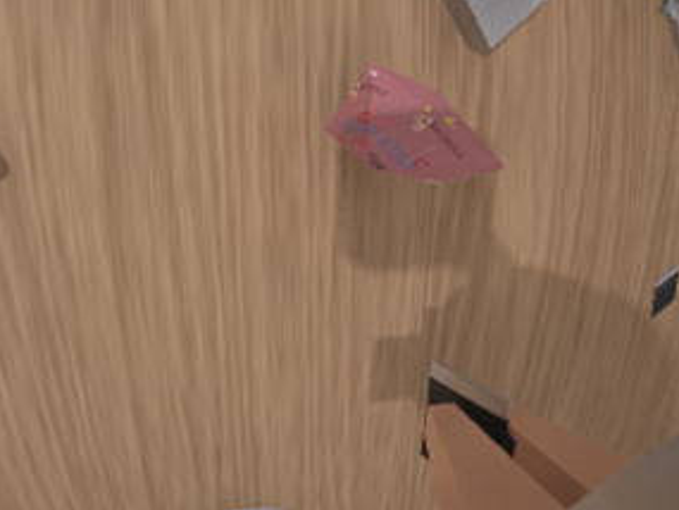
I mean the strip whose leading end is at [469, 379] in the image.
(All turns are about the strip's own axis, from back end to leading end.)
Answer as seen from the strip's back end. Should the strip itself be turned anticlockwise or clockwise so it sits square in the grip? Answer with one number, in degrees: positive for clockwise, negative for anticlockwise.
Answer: -17
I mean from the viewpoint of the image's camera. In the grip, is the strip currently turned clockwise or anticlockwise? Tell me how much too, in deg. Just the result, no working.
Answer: 17° anticlockwise
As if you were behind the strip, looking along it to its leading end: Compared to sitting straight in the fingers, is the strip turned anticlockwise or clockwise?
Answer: clockwise
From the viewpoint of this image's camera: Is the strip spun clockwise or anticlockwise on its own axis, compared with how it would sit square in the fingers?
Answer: anticlockwise
